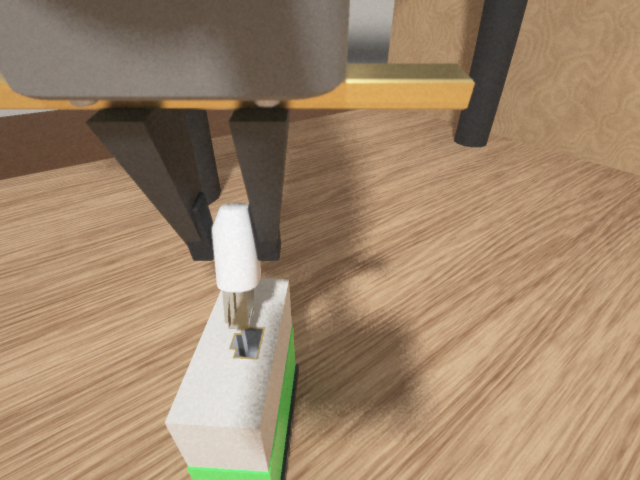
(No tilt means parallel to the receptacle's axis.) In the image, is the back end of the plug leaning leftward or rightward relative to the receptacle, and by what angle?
Rightward, 6°

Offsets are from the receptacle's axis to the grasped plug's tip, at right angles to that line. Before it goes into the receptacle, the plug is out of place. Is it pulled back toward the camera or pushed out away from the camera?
Pushed out

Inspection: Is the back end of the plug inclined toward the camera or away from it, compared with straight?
The back end is inclined 16° away from the camera.

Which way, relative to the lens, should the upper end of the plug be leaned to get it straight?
Toward the lens

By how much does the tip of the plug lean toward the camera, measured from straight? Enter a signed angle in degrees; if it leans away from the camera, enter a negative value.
16°

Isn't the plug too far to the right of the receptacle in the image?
No

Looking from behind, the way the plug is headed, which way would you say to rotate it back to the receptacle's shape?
Clockwise.

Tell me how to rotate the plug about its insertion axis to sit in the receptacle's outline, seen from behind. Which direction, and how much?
Clockwise, 3 degrees

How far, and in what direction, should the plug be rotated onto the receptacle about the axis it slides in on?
3 degrees clockwise
